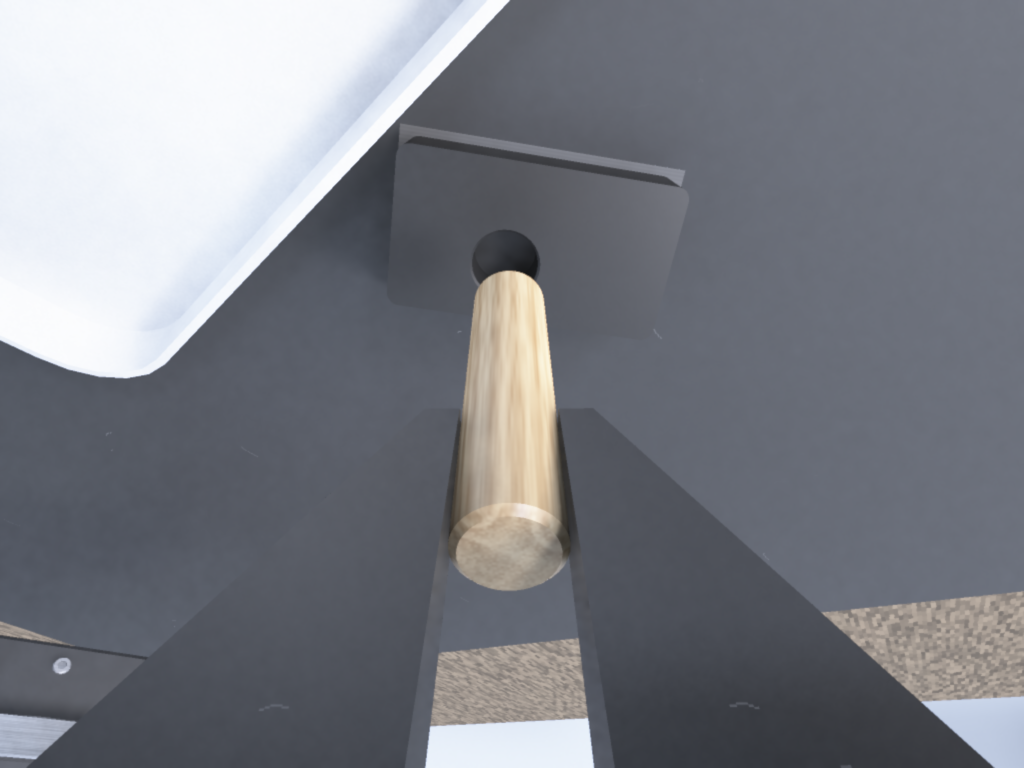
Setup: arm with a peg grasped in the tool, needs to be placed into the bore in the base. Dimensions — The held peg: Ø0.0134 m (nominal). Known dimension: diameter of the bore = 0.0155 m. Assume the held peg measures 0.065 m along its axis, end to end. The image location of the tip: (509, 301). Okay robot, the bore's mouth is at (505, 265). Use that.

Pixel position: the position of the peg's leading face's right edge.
(538, 301)
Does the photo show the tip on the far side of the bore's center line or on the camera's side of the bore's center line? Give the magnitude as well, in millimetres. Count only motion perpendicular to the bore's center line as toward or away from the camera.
0.5 mm to the camera's side
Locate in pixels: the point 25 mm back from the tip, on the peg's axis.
(509, 367)
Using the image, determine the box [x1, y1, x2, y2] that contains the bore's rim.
[471, 231, 538, 296]
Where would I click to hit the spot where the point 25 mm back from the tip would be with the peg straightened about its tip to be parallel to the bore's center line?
(509, 353)
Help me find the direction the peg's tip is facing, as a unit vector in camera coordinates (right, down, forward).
[0.00, -0.54, 0.84]
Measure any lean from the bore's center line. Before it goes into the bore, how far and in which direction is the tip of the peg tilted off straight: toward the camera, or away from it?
5° toward the camera
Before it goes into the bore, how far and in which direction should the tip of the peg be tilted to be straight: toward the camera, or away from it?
5° away from the camera
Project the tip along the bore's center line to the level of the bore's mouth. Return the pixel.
(509, 263)
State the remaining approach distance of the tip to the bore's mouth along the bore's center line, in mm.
26.7 mm
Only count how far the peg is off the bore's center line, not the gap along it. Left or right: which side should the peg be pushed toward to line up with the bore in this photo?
left
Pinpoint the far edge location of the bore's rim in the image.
(504, 296)
